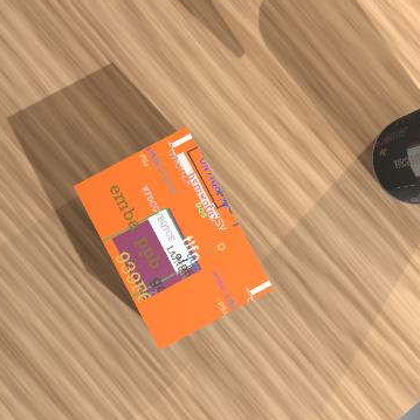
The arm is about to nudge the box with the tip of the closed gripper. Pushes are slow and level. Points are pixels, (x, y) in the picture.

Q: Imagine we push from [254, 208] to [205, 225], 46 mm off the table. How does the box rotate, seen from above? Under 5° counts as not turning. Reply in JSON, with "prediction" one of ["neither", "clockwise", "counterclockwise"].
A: {"prediction": "neither"}
